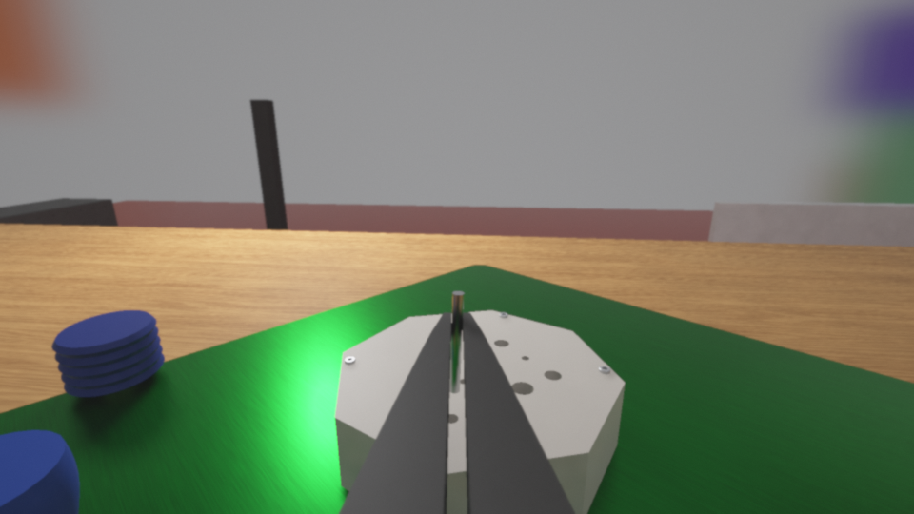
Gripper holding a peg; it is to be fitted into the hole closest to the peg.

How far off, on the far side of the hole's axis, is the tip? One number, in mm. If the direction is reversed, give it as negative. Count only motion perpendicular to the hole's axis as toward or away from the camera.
-0.7
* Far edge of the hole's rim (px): (451, 413)
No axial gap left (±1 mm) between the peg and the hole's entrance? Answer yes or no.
No
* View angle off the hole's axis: 52.8°
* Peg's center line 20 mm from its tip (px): (456, 346)
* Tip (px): (454, 390)
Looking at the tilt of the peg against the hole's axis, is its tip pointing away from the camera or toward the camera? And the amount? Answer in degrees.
0.8° toward
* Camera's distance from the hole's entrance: 19.0 cm
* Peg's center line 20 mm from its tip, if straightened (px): (454, 346)
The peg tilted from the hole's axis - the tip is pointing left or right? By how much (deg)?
2.1° left
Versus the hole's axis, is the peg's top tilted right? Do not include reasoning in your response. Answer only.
Yes
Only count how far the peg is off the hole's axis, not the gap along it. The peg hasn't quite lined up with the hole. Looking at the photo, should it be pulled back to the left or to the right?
It should be pulled back to the left.
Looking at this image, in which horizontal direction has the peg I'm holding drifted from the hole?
To the right.
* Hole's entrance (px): (451, 418)
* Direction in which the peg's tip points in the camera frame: [-0.04, 0.96, 0.27]
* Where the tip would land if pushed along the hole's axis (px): (454, 419)
